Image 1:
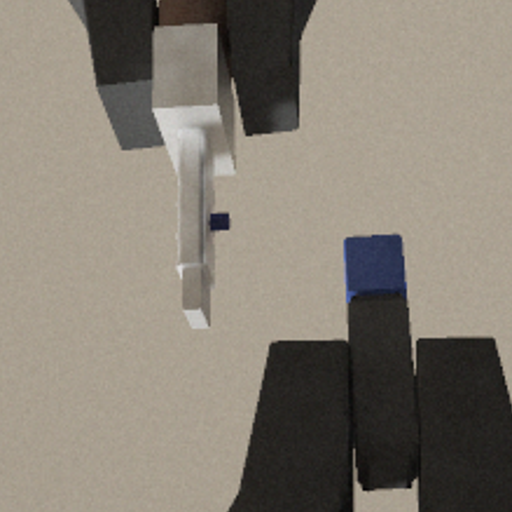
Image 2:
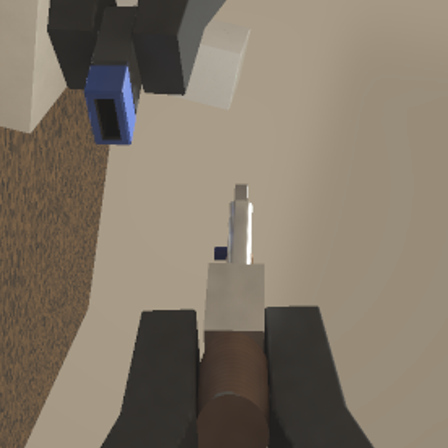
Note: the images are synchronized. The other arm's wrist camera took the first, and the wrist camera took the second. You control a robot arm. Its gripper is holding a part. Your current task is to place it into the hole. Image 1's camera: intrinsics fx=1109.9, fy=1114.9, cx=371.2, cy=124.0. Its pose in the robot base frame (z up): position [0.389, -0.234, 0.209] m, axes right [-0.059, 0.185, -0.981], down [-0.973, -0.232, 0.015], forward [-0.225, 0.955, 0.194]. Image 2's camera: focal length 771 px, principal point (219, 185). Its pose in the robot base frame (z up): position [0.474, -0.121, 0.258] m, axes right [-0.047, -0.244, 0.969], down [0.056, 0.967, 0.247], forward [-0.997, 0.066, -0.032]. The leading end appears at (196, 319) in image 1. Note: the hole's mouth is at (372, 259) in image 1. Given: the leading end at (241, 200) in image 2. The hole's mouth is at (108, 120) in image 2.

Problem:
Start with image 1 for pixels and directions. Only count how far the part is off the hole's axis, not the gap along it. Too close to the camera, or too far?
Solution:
Too far.
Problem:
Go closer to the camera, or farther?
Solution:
Closer.
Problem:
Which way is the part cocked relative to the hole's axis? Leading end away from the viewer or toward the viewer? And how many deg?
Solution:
away, 6°
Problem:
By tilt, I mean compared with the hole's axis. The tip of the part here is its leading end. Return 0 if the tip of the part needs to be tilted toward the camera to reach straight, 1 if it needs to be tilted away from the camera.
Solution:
0
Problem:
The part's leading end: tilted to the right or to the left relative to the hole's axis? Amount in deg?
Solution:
right, 1°
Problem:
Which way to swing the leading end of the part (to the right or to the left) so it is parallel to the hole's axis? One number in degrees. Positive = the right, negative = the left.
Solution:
-1
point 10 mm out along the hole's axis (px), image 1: (367, 182)
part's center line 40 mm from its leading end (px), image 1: (196, 45)
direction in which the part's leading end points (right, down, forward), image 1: [0.07, 0.89, -0.45]
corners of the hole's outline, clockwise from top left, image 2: (96, 100), (112, 100), (119, 139), (103, 138)
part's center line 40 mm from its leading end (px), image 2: (233, 395)
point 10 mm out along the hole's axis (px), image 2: (98, 164)
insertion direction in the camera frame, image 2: [0.05, -0.76, 0.65]
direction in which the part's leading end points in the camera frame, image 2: [0.05, -0.68, 0.73]
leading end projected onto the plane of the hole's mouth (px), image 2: (242, 192)
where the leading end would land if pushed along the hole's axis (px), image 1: (196, 334)
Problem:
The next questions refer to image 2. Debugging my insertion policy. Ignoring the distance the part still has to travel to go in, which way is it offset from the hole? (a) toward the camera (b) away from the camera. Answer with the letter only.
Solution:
b
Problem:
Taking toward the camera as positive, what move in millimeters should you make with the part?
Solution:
14.3 mm
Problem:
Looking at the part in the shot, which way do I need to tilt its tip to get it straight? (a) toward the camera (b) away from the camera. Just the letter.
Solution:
a
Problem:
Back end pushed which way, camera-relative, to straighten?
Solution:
Away from the camera.
